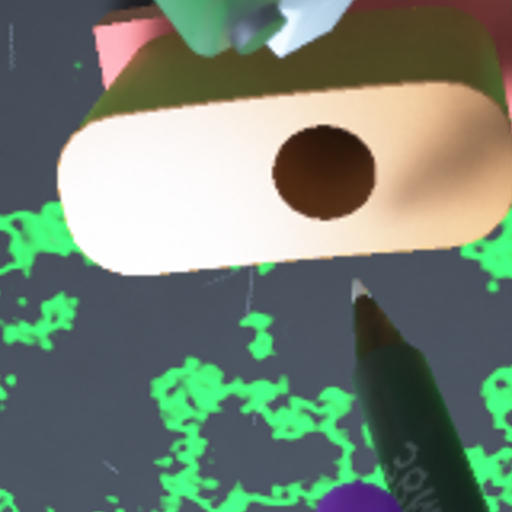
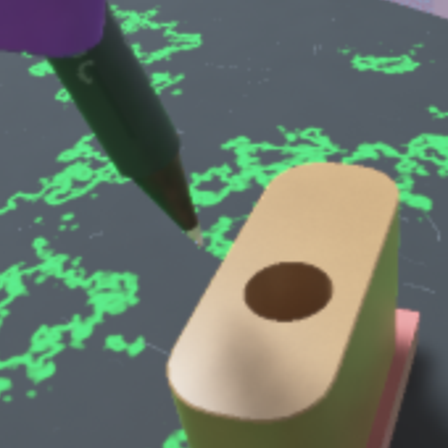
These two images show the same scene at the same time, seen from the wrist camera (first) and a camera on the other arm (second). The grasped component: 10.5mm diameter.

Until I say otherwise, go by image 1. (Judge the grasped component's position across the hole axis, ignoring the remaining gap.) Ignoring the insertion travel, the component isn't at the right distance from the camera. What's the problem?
It's too far from the camera.

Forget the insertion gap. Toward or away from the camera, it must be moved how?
Toward the camera

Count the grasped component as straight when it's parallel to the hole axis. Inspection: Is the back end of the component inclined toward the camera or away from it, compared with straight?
The back end is inclined 4° away from the camera.

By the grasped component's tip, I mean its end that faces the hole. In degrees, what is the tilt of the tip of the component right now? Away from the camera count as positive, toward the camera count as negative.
-4°

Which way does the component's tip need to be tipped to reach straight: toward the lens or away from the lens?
Away from the lens, by 4°.

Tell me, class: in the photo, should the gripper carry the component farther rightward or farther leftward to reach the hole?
It should carry it farther leftward.

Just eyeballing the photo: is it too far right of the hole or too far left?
It's too far right.

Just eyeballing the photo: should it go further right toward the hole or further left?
It should go further left.

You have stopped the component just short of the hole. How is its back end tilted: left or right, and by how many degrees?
Right, 15°
